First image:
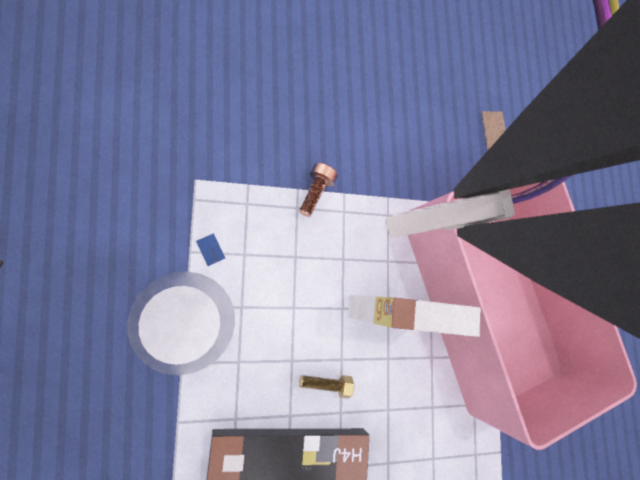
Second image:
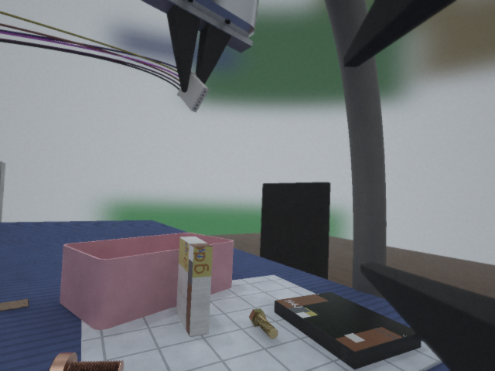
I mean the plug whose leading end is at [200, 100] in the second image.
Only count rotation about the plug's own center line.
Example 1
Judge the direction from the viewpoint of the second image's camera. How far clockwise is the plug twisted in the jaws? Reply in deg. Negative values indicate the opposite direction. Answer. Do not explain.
7.2
